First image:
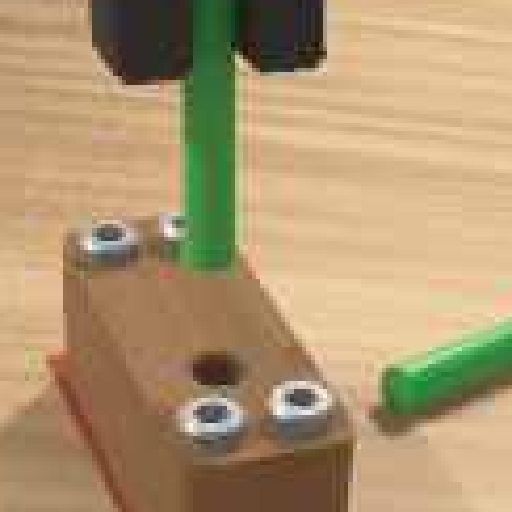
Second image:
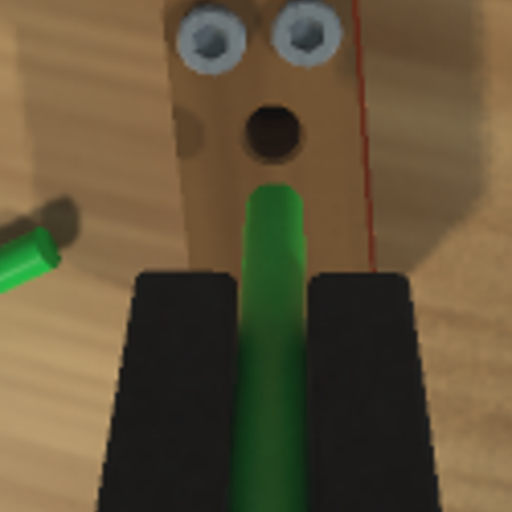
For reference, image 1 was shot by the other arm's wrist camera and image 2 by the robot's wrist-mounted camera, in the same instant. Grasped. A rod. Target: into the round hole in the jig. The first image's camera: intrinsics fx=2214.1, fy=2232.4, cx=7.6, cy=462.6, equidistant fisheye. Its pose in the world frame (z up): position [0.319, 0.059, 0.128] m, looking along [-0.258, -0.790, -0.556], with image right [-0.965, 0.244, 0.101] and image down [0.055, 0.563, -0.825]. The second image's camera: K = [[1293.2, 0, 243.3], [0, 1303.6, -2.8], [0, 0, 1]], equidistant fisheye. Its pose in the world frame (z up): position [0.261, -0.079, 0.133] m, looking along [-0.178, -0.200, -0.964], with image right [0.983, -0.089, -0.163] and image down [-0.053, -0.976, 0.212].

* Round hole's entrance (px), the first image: (218, 368)
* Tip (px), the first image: (209, 259)
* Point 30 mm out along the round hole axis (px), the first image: (224, 100)
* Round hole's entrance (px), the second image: (272, 133)
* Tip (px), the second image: (274, 208)
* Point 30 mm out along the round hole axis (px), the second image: (270, 253)
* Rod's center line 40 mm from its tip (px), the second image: (268, 486)
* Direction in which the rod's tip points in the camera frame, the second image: [0.03, -0.30, 0.95]
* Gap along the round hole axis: 10.4 mm
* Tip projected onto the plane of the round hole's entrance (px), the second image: (275, 170)
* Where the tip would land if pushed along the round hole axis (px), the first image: (207, 348)
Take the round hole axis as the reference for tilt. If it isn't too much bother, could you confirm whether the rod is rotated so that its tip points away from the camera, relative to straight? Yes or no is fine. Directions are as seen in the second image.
No
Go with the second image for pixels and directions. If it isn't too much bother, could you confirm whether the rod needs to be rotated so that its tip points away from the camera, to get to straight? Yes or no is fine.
Yes
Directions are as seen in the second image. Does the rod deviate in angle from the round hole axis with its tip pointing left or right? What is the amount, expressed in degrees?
0°
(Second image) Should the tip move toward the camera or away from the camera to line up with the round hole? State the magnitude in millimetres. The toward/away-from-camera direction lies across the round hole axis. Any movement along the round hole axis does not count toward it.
Toward, 3.9 mm
